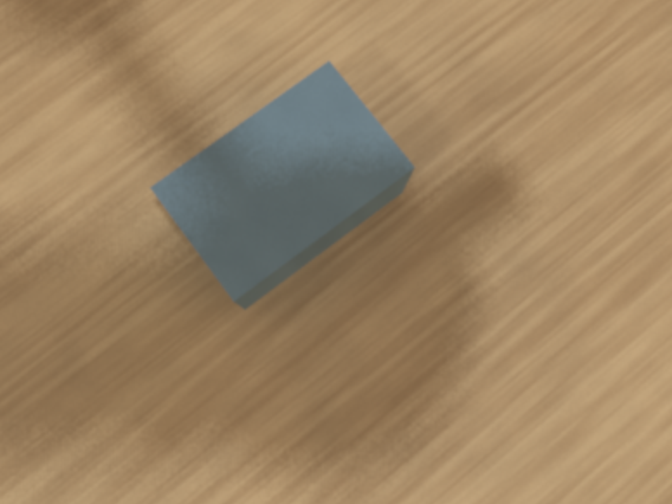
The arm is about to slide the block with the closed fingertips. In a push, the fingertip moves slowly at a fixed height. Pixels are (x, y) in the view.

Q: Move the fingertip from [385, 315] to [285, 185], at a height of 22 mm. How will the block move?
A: It slides along with almost no turn.
